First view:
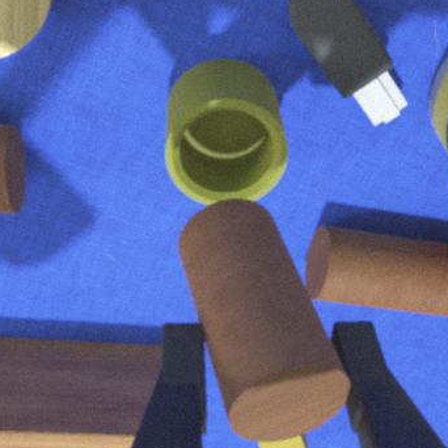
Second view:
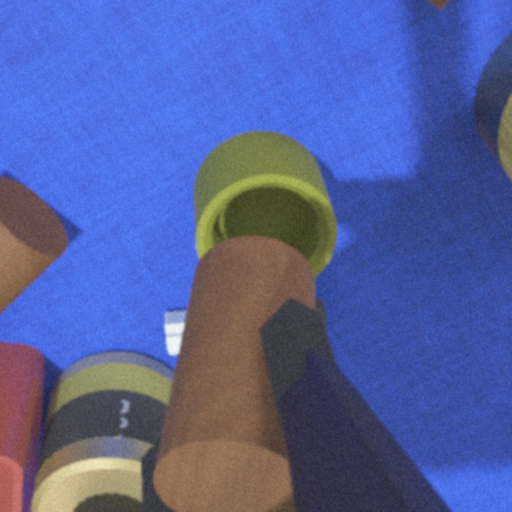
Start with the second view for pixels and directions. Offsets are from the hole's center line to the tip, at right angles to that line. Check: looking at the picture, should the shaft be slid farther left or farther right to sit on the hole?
Farther right
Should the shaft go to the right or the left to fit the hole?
It should go to the right.
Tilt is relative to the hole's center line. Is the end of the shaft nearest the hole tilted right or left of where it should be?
right
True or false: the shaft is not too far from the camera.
True
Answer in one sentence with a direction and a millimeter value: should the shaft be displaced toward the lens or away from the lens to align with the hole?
It should be displaced 6.5 mm away from the lens.
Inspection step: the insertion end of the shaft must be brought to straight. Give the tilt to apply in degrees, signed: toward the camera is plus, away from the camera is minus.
-5.8°
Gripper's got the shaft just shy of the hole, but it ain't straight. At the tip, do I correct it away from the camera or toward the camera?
Away
